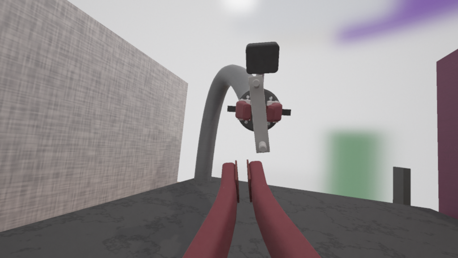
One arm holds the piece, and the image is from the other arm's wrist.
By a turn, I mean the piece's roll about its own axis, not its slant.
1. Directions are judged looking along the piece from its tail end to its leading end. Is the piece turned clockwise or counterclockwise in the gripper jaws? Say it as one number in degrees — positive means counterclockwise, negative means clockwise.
-10
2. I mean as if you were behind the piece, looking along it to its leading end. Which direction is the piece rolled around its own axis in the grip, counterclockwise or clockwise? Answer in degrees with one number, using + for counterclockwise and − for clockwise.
-10
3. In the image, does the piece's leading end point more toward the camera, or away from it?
Toward
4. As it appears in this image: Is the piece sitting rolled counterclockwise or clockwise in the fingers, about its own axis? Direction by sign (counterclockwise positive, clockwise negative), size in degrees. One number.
10
